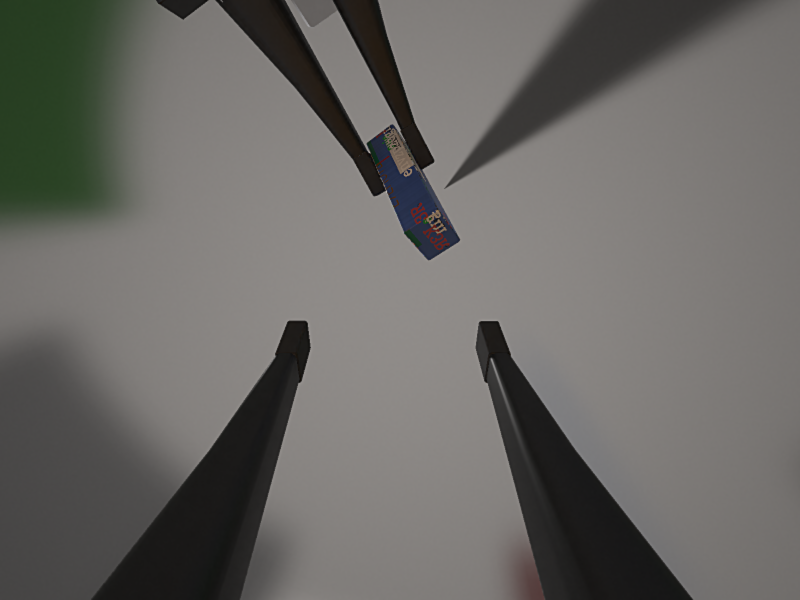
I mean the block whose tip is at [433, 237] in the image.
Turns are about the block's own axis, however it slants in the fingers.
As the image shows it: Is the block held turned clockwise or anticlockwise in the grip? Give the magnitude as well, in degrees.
Anticlockwise, 5 deg

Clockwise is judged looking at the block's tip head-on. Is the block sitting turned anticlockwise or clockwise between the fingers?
Anticlockwise
